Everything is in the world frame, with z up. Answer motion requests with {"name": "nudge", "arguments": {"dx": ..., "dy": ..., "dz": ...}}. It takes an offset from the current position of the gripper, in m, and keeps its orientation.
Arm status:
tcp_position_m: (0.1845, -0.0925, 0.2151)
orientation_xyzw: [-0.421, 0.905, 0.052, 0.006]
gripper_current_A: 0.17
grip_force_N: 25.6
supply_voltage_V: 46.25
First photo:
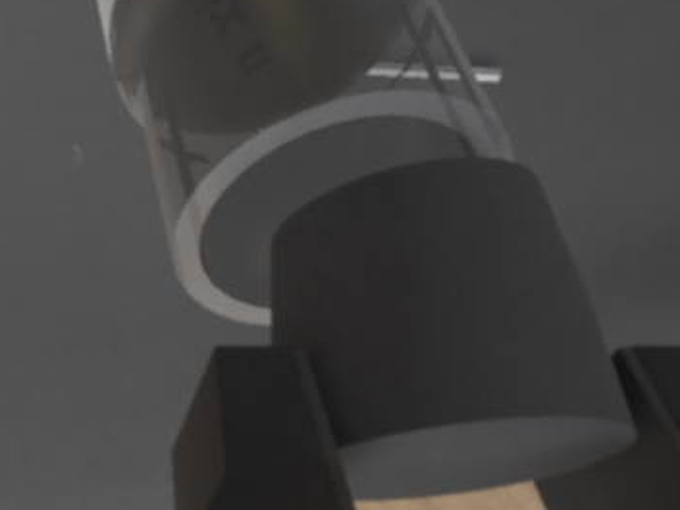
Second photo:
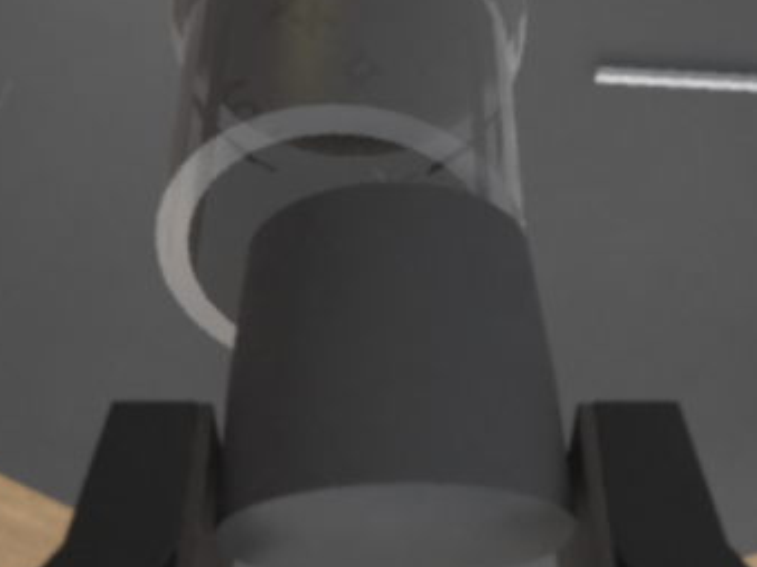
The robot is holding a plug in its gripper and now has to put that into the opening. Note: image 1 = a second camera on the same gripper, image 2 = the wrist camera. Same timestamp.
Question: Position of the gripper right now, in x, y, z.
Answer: (0.1845, -0.0925, 0.2151)

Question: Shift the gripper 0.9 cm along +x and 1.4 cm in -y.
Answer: {"name": "nudge", "arguments": {"dx": 0.0090, "dy": -0.0140, "dz": 0.0000}}
